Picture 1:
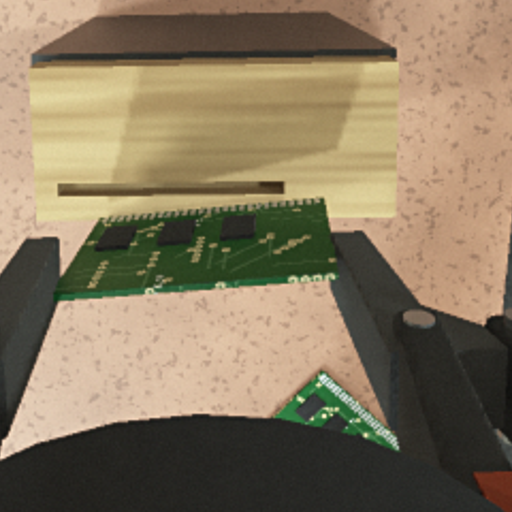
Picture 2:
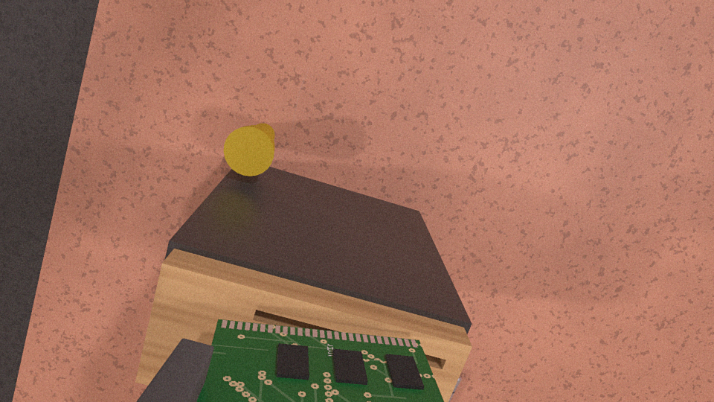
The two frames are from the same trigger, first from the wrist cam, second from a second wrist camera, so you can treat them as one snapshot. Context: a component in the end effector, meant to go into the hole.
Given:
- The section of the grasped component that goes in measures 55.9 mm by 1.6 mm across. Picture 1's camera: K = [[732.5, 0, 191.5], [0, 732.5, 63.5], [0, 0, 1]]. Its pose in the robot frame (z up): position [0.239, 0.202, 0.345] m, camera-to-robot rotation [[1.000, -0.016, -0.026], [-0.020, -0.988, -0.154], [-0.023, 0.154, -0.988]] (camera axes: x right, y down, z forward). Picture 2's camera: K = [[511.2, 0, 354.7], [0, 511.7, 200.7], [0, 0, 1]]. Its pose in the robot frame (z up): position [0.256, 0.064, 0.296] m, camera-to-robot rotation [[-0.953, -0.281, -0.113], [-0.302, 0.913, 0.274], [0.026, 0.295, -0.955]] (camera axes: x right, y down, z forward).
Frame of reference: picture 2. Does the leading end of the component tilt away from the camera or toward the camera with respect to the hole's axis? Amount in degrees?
Toward, 1°
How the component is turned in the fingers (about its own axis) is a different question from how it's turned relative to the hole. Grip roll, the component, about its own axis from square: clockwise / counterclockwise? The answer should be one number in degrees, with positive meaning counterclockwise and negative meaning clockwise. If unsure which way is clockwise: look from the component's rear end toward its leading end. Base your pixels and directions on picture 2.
+7
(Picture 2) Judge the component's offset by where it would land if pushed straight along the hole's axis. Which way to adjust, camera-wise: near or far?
Far.
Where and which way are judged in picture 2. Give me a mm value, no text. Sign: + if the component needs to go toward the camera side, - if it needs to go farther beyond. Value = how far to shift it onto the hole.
-6.3
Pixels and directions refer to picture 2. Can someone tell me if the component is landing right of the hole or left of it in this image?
It's landing left of it.
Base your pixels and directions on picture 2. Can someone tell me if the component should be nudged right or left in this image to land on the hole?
It should be nudged right.
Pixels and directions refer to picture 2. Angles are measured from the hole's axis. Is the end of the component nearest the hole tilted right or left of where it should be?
left
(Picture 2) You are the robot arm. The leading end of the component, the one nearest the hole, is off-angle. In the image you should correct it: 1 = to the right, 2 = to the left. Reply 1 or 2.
1
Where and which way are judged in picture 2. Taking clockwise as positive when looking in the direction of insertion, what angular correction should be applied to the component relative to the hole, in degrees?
7°
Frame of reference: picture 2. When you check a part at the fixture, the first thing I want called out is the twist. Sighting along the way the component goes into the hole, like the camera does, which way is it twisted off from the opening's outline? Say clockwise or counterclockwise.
counterclockwise
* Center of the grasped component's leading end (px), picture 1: (210, 210)
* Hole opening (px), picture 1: (171, 188)
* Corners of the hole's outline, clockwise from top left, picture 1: (57, 183), (285, 181), (285, 194), (58, 196)
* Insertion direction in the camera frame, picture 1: [0.02, -0.15, 0.99]
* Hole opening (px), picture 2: (351, 340)
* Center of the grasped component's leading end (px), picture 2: (321, 332)
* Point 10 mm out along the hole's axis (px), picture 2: (352, 360)
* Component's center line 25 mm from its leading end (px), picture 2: (327, 392)
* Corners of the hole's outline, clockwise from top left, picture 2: (255, 309), (446, 359), (442, 369), (252, 320)
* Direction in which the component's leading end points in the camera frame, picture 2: [-0.11, -0.32, 0.94]
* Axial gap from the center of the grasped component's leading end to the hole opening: 5.9 mm
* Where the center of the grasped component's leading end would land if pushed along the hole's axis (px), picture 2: (322, 320)
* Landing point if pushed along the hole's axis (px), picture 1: (210, 202)
